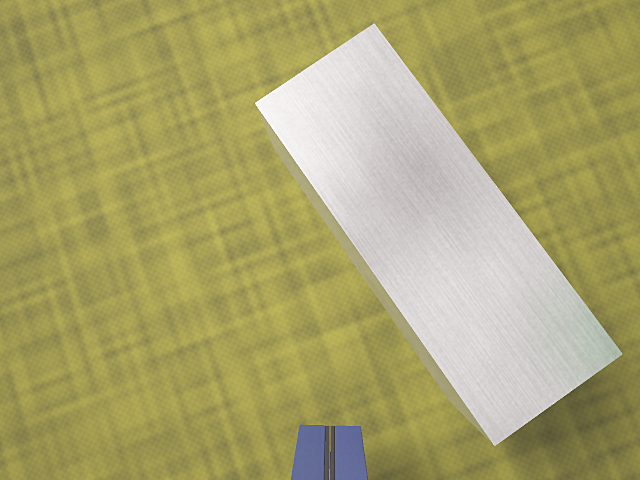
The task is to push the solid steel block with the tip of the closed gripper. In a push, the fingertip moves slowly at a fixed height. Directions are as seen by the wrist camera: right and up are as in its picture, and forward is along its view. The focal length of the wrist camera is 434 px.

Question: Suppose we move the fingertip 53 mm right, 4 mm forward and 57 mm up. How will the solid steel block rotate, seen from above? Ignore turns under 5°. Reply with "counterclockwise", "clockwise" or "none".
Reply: counterclockwise

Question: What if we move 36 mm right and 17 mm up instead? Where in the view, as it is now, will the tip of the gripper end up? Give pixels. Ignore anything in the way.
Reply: [476, 379]

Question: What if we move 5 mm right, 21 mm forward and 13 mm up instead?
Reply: [346, 371]
